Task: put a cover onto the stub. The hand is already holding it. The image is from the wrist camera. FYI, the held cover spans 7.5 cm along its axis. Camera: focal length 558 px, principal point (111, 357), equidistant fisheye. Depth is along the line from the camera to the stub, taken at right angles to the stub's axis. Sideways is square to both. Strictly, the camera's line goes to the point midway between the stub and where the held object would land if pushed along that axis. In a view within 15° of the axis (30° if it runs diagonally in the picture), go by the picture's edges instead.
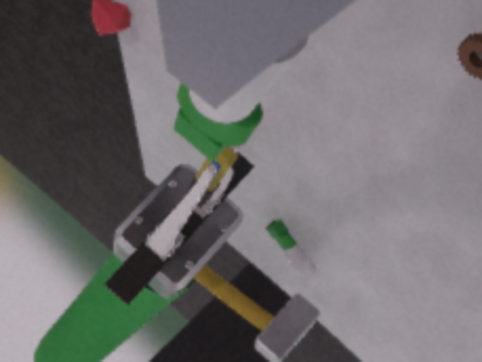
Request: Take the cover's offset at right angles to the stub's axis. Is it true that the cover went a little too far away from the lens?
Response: No
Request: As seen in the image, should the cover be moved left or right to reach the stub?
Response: Right
